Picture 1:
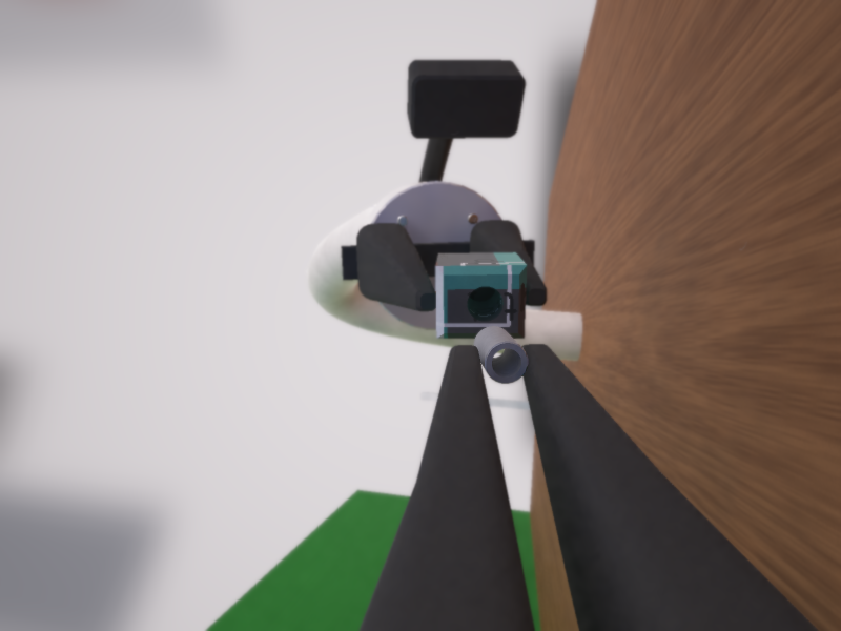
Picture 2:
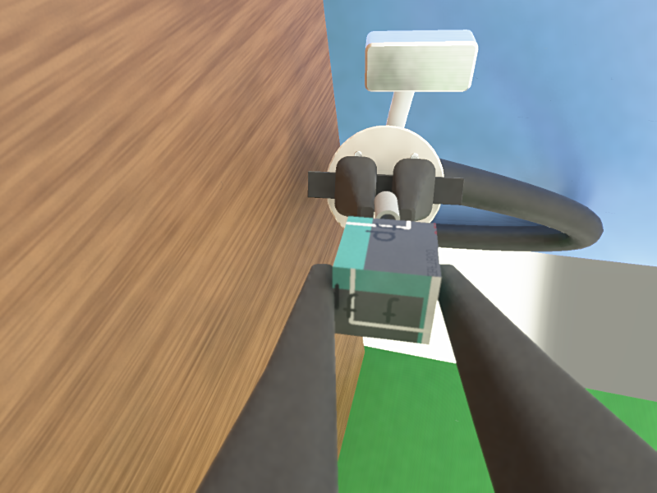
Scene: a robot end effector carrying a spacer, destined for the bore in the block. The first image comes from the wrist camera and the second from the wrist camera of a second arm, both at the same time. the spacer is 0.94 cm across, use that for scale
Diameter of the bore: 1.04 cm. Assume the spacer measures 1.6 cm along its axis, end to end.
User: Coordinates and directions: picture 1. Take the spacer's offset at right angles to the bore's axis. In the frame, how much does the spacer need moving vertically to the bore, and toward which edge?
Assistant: 4.2 mm, toward the top edge
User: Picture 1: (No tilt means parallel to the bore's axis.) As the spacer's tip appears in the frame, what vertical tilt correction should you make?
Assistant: Tip tilted up
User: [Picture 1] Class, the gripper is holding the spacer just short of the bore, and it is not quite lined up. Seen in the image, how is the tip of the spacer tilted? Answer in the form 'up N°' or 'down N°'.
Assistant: down 4°
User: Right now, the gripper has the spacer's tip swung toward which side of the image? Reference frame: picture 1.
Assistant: Left
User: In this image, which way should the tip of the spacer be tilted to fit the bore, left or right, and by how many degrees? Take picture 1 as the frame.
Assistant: Right, 6 degrees
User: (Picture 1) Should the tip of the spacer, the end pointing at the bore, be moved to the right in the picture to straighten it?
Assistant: Yes
